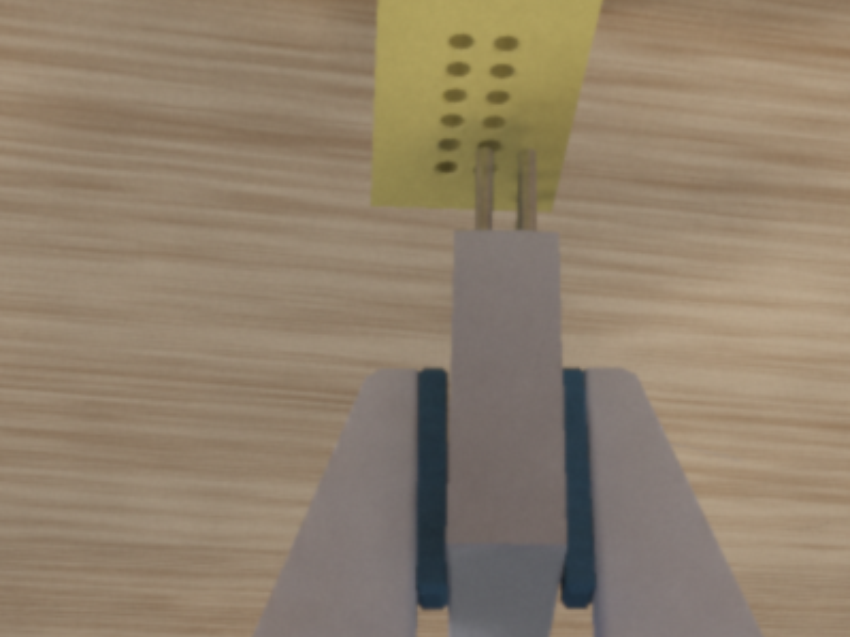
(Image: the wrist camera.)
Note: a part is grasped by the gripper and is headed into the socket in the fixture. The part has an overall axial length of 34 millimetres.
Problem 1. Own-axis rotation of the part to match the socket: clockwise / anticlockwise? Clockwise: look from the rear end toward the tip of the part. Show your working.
Across its tip, its midline runs from (474, 211) to (531, 211)
Matched to the socket, that would run from (474, 209) to (531, 213)
So it's rolled about 4° anticlockwise
Answer: clockwise
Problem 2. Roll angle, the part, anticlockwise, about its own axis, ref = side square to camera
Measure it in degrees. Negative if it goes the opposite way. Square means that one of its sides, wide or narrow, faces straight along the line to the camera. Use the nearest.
-1
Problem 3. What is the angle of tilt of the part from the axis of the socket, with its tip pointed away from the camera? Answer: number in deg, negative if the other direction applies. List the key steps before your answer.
Tip at (503, 211)
30 mm back along its center line: (502, 549)
If it were straight, that would be at (511, 551)
The difference has a component of 2.3 px nearer to the camera
At about 4.42 px/mm, that's 2.3 / 4.42 = 0.5 mm
Its rear end leans asin(0.5 / 30) = 1° that way, so its tip points further from the camera
Answer: 1
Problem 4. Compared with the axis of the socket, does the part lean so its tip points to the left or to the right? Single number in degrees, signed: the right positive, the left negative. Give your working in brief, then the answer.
Tip at (503, 211)
30 mm back along its center line: (502, 549)
If it were straight, that would be at (511, 551)
The difference has a component of 9.2 px to the left
At about 13.42 px/mm, that's 9.2 / 13.42 = 0.7 mm
Its rear end leans asin(0.7 / 30) = 1° that way, so its tip points to the right
Answer: 1
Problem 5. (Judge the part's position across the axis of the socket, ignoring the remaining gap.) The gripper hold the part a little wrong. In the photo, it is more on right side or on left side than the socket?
Right side
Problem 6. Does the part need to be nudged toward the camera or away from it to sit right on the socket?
Toward it
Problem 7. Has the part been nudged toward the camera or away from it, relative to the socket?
Away from it
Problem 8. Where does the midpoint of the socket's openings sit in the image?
(475, 111)
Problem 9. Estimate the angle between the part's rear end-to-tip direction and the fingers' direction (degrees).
2
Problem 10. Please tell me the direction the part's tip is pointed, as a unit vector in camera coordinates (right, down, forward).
[0.01, -0.83, 0.56]
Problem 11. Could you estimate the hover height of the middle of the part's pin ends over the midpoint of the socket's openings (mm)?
4.6
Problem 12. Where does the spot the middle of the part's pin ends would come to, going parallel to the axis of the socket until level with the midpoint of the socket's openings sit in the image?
(502, 167)
